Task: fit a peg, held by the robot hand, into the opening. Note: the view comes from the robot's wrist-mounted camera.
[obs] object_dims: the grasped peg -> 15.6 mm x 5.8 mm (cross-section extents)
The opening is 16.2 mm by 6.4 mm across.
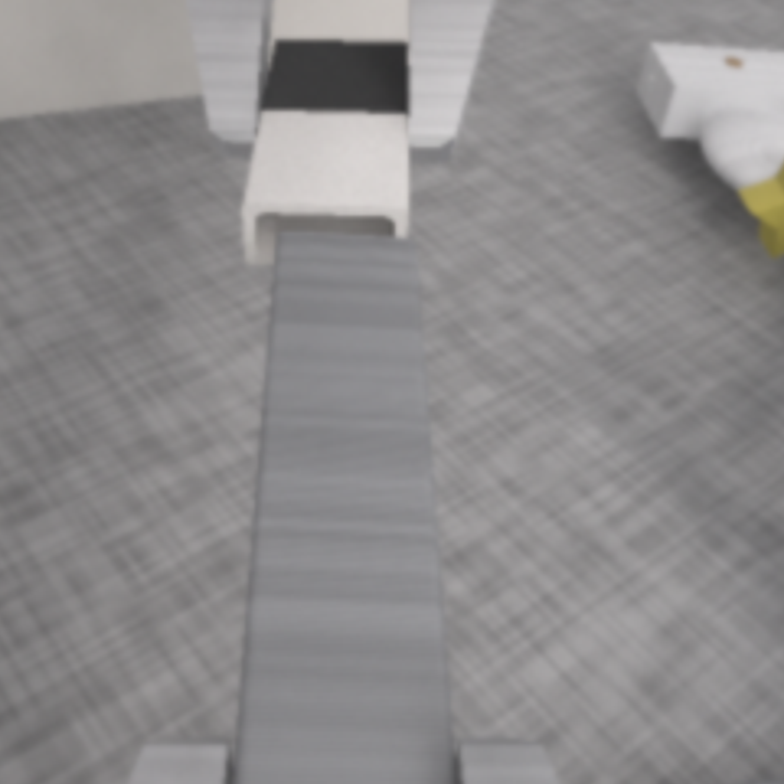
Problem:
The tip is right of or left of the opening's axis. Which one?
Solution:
right
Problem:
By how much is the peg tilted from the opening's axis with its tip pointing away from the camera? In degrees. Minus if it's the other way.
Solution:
0
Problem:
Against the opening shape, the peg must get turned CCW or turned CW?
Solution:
CCW
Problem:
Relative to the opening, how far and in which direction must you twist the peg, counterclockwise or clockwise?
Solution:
Twist it 4° counterclockwise.
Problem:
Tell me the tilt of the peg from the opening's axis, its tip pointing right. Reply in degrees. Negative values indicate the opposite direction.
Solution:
-2
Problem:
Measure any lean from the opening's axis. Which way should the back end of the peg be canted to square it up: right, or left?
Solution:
It should be canted left.
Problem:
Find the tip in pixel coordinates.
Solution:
(345, 254)
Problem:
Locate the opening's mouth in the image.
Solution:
(325, 236)
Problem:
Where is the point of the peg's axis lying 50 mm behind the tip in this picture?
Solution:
(344, 657)
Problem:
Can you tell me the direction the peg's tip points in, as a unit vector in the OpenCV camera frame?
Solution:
[0.00, -0.59, 0.80]
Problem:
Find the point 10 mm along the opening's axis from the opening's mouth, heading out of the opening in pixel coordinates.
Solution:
(319, 293)
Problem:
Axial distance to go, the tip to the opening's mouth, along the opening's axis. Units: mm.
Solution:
5 mm
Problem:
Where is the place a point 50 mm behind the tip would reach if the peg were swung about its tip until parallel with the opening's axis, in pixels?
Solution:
(315, 656)
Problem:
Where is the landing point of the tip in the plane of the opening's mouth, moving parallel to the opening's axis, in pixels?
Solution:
(346, 230)
